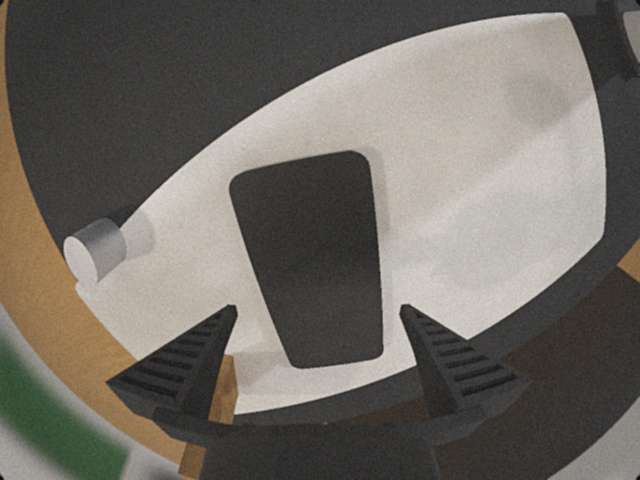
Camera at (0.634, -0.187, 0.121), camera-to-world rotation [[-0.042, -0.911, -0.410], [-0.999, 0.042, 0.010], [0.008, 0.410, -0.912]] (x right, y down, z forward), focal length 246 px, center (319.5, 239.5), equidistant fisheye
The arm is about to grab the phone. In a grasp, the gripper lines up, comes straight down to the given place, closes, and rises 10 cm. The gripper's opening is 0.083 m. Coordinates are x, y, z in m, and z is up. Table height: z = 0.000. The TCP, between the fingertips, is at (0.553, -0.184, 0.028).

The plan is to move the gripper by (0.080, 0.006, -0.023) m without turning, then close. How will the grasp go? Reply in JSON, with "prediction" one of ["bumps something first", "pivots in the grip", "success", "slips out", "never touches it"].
{"prediction": "never touches it"}
